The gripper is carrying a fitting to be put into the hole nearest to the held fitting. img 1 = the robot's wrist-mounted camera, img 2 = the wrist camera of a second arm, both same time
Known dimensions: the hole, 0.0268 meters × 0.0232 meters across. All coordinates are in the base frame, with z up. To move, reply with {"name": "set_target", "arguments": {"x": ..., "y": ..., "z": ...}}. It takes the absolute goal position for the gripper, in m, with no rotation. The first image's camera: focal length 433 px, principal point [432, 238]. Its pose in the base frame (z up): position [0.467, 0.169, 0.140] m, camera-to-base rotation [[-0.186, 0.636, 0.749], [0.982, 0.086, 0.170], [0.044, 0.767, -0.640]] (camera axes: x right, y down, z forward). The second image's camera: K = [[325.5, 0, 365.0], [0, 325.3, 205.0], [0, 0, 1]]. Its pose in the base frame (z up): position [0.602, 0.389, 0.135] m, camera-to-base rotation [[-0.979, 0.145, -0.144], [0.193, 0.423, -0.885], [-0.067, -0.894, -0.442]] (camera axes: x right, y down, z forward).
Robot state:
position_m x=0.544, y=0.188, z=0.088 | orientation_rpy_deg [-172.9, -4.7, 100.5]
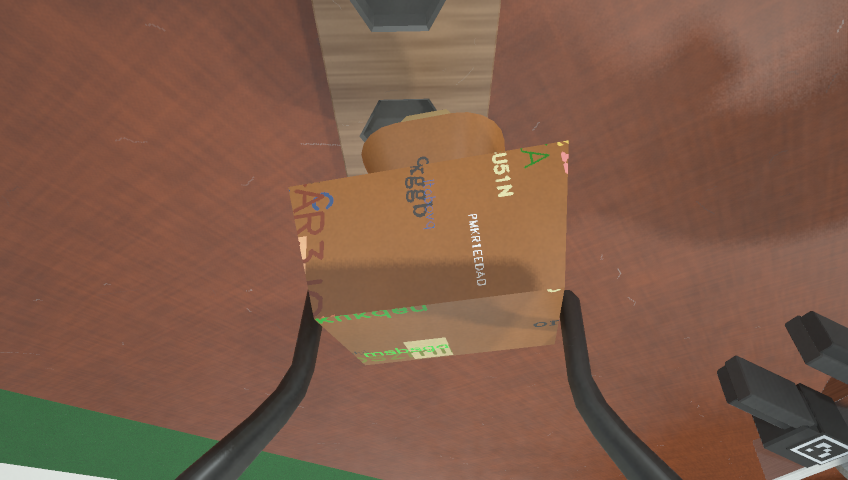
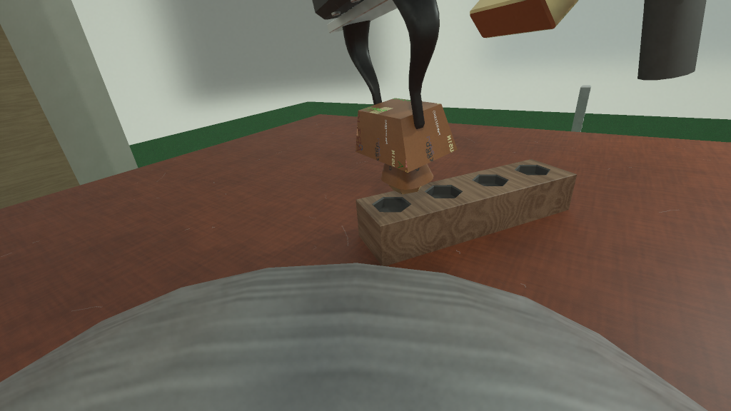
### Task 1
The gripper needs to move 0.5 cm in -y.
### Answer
{"name": "set_target", "arguments": {"x": 0.544, "y": 0.183, "z": 0.088}}
